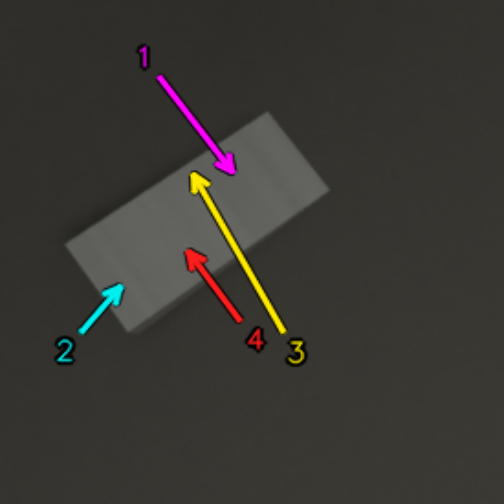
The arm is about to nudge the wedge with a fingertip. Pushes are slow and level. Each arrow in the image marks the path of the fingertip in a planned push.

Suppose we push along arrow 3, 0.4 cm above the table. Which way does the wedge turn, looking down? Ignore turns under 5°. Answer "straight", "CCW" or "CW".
CCW
